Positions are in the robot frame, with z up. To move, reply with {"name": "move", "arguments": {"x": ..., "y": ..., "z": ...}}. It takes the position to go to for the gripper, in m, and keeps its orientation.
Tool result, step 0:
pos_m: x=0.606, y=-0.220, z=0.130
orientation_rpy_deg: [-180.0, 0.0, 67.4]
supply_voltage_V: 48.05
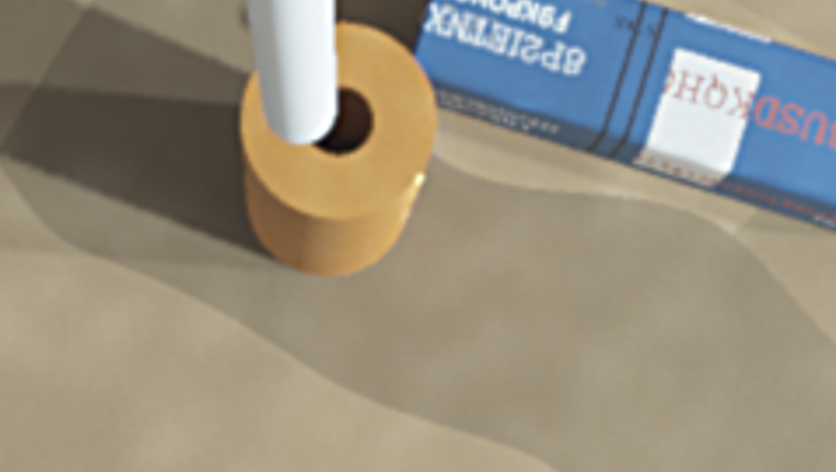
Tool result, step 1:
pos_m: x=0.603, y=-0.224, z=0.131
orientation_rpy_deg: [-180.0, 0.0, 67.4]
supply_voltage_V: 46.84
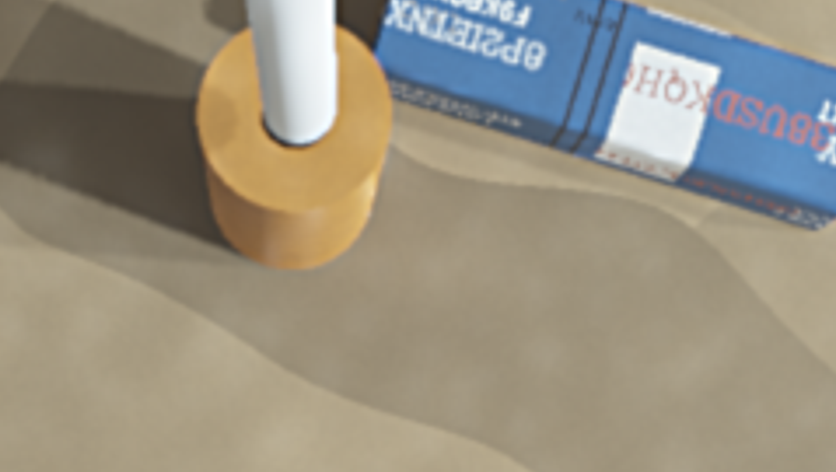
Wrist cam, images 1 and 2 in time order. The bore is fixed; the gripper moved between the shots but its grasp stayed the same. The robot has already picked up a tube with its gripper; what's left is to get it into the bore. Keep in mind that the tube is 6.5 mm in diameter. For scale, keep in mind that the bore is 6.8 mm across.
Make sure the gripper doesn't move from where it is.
{"name": "move", "arguments": {"x": 0.603, "y": -0.224, "z": 0.131}}
